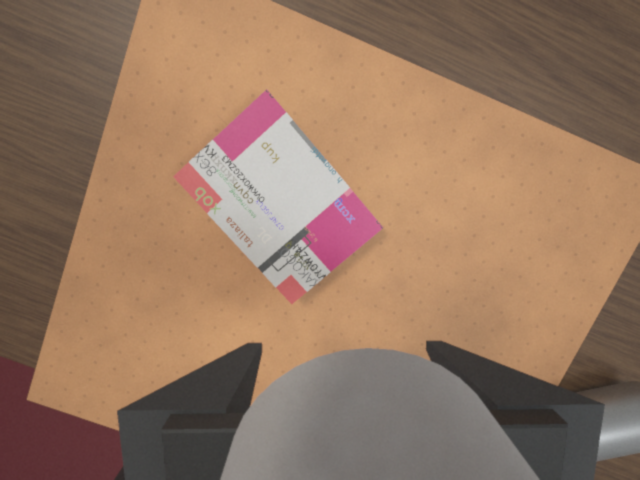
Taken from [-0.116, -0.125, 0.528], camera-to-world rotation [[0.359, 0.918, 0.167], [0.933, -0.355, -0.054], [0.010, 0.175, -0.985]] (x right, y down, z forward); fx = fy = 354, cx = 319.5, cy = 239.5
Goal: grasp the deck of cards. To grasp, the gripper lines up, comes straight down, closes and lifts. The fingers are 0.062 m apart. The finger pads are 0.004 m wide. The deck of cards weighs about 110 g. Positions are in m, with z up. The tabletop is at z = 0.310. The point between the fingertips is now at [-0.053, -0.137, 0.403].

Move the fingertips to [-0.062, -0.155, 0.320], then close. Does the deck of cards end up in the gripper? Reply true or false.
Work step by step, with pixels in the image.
Open fingertips: [251, 279] and [353, 278]
Their height above the table: 0.010 m
Way in: clear.
The fingers overlap it by 0.009 m from their tips.
They meet a corner or a slope.
That's too steep for friction to hold.
Answer: false
